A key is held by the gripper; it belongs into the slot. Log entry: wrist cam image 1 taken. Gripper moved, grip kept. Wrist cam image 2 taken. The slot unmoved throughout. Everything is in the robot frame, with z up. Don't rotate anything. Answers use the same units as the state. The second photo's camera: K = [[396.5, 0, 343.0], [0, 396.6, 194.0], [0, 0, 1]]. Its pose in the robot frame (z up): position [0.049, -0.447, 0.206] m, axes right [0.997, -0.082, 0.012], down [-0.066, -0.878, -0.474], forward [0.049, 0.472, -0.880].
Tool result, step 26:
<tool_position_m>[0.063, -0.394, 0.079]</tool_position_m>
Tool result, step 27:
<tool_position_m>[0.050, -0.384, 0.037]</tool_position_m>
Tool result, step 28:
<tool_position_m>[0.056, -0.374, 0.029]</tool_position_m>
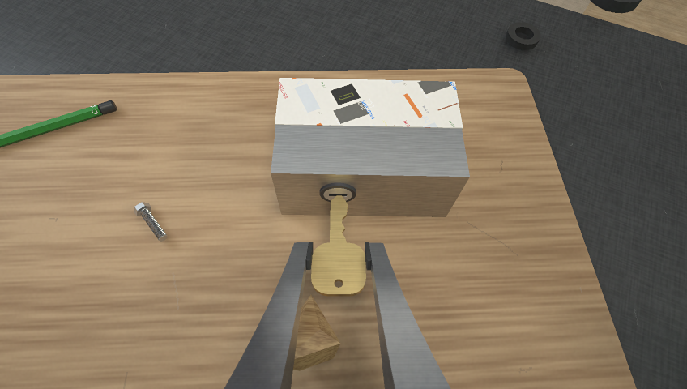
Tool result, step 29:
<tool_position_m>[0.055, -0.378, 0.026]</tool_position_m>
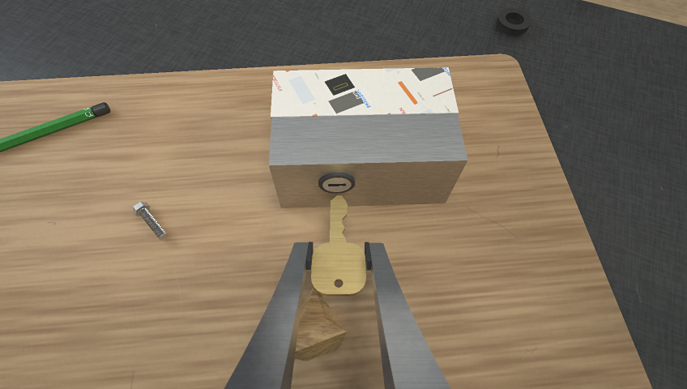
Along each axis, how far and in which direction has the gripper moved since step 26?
[-0.008, 0.016, -0.053]
